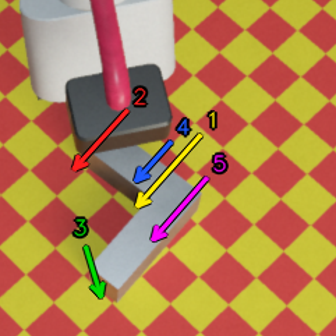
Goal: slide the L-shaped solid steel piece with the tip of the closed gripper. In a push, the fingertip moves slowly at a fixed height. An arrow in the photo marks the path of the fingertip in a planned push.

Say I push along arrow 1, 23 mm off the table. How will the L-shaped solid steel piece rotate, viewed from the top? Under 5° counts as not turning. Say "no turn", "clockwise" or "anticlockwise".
no turn
